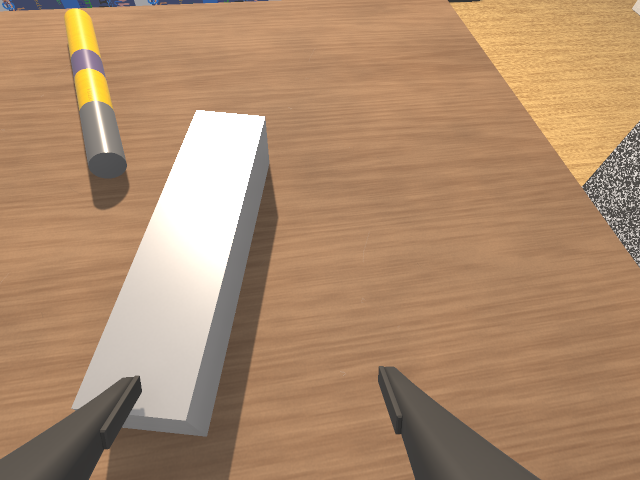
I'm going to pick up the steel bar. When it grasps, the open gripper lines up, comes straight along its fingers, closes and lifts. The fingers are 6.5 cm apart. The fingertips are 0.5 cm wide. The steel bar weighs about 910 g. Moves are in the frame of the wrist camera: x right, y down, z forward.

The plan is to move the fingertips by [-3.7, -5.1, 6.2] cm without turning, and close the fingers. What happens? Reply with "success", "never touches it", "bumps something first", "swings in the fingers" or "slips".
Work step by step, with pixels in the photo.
Open fingertips: [121, 211] and [273, 209]
Their height above the table: 1.0 cm
Way in: clear.
The fingers overlap it by 3.3 cm from their tips.
Width at the pads: 3.2 cm
Once gripped, the pads press on it head-on.
Weight: about 910 g
Center of mass: [200, 247]
The pads can hold that.
Answer: success
